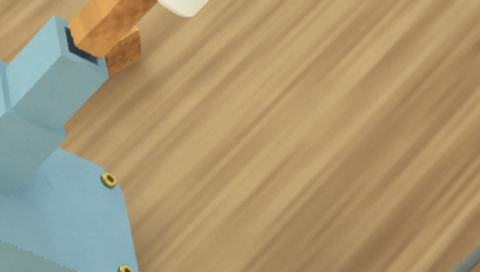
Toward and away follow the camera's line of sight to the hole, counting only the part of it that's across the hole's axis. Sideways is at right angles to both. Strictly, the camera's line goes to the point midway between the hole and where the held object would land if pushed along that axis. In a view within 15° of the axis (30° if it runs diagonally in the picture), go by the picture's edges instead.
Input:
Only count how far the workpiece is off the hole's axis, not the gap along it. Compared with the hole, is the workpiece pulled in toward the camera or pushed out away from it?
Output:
Pushed out

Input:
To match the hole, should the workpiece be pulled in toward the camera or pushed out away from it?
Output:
Pulled in

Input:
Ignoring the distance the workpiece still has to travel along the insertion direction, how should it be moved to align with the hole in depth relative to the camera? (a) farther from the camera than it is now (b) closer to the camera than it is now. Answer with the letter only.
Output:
b

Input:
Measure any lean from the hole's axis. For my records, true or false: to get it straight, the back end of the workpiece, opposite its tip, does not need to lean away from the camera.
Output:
True

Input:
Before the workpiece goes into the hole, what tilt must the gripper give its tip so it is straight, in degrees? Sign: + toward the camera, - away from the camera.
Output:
-5°

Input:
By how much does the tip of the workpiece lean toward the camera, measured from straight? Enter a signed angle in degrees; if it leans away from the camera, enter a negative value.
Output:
5°
